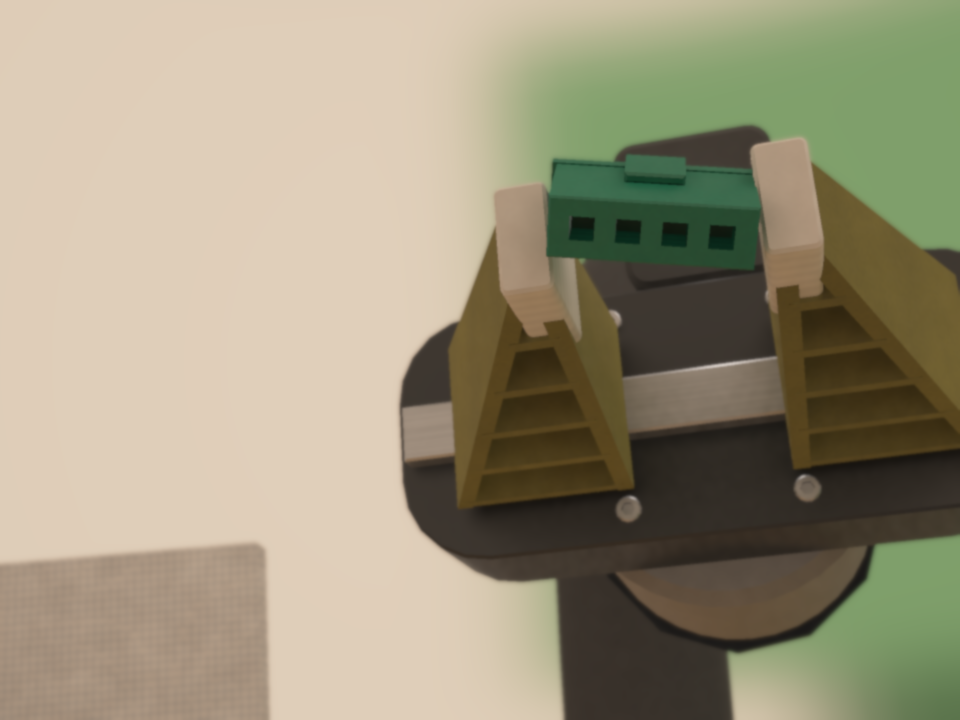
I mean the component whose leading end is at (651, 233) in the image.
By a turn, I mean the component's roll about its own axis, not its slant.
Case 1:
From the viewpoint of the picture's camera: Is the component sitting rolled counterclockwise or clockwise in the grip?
Clockwise
